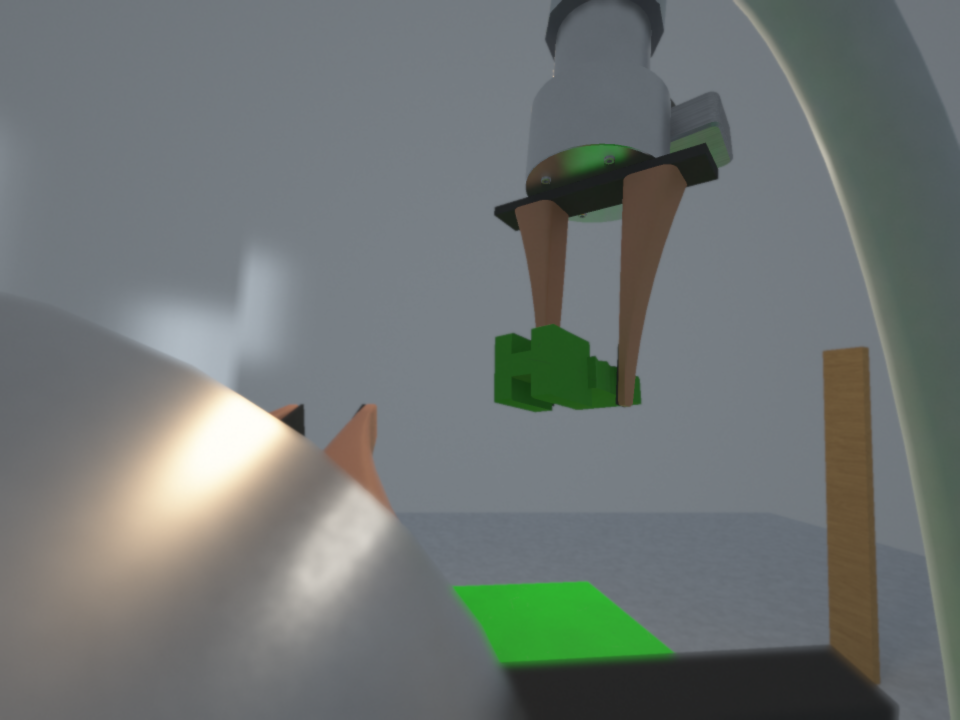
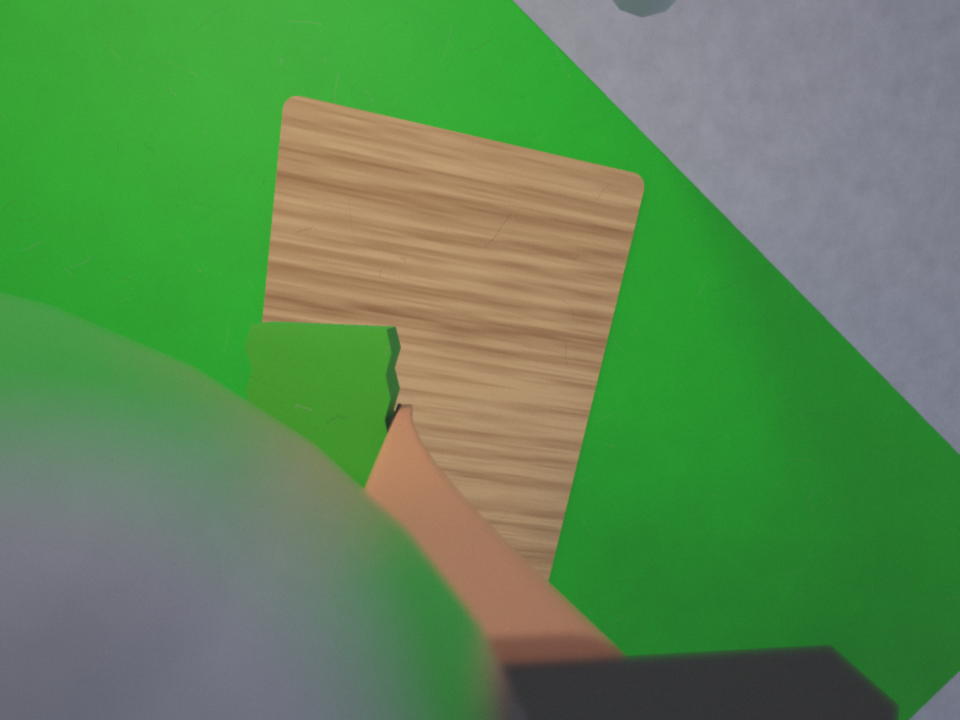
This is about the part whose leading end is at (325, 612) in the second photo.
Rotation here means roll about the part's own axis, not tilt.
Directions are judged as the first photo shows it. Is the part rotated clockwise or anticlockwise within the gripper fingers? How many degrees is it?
Anticlockwise, 6°

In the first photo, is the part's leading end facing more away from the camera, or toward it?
Toward

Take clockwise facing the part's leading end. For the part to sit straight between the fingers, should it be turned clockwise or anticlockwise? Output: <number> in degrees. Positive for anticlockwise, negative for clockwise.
-6

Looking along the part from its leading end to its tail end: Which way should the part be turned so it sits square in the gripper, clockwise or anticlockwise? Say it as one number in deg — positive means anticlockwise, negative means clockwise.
-6
